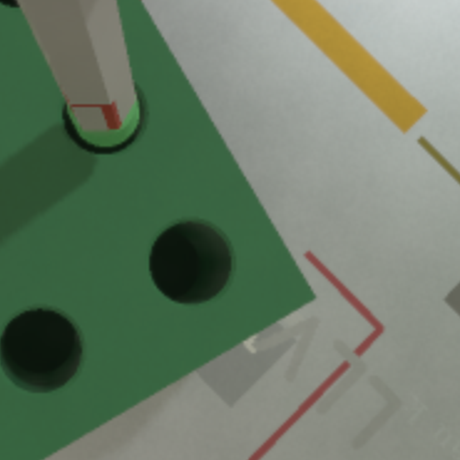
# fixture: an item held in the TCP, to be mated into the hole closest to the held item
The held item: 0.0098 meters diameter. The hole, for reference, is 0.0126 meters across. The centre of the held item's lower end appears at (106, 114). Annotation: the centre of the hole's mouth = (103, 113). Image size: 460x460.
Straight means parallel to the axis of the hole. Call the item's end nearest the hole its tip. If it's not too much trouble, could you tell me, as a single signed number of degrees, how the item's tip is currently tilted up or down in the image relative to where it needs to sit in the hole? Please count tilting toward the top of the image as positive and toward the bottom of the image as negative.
-3.4°
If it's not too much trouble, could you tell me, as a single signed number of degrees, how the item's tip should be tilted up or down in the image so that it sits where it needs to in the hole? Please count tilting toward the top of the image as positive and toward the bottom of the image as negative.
+3.4°
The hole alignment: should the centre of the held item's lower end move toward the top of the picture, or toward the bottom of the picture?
Up
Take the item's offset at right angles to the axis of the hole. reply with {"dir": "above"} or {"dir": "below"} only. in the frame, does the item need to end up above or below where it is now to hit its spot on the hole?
{"dir": "above"}
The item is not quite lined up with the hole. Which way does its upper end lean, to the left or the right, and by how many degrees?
To the left, 6.7°
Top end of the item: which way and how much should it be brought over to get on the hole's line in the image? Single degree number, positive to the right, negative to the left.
6.7°
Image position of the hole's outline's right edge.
(144, 113)
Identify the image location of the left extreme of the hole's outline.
(62, 113)
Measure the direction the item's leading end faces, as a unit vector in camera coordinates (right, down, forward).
[0.09, 0.16, 0.98]
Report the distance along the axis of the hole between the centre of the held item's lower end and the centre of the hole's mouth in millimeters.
Unclear from nearly end-on: about 0 to 15 mm. A side view would help.
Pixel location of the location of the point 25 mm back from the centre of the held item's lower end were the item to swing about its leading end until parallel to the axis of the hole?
(116, 90)
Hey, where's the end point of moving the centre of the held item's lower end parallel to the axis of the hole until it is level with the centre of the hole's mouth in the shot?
(103, 121)
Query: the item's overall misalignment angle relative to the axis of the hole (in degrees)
7.5°
